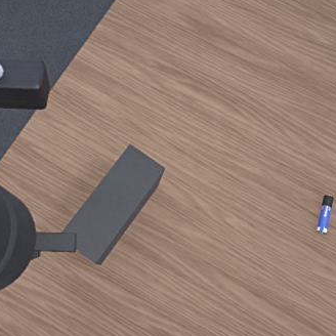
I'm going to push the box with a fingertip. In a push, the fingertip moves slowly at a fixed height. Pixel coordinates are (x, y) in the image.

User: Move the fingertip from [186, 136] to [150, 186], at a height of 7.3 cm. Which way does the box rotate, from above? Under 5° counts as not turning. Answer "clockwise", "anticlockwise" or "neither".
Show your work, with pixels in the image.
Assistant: In the image, it goes mostly down.
The center of mass is at [114, 208]. Projected to the push's height, it's at [113, 202].
The push's line passes right of the center of mass.
Pushing down, right of the center of mass, turns it clockwise.
Answer: clockwise
